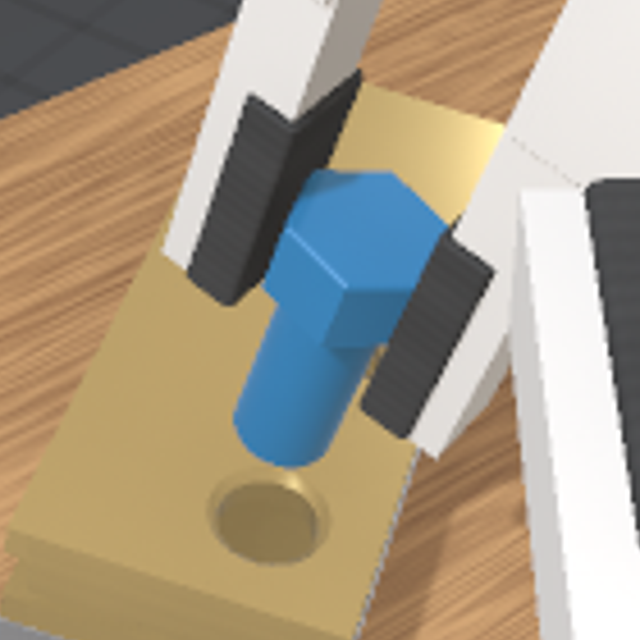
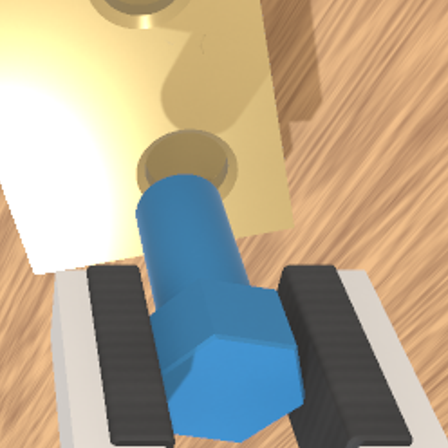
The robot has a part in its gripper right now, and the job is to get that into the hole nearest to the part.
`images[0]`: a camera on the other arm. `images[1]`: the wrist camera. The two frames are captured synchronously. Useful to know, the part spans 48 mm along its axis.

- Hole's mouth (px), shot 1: (269,514)
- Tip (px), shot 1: (283,425)
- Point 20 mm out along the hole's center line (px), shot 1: (286,435)
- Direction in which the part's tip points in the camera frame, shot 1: [-0.27, 0.61, 0.74]
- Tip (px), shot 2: (178,210)
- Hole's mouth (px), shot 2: (186,173)
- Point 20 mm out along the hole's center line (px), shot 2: (189,230)
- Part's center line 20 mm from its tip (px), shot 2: (196,276)
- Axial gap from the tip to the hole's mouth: 17.9 mm
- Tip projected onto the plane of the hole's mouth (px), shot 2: (176,159)
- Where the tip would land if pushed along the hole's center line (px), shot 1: (267,496)
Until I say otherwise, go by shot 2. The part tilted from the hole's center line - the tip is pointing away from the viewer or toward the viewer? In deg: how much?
1° toward
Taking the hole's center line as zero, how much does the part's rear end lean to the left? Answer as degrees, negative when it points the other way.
-8
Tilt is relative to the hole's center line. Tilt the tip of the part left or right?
Right
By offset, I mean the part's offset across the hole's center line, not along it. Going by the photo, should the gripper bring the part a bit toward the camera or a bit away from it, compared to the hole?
A bit away from the camera, 3.4 mm.
